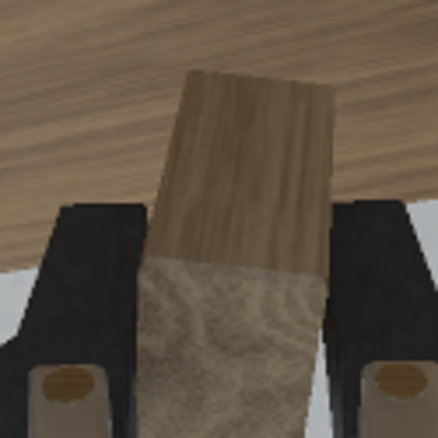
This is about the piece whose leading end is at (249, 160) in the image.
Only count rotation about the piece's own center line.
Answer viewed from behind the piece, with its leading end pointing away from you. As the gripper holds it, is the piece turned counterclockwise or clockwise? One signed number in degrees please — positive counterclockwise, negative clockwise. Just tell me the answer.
5
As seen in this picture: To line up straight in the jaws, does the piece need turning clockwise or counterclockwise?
Counterclockwise
